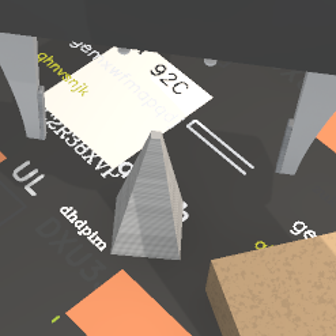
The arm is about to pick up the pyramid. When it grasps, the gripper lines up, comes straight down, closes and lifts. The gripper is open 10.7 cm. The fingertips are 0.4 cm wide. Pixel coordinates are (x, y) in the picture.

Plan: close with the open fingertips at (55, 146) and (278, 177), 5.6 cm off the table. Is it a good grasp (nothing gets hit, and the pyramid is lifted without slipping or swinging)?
Yes.
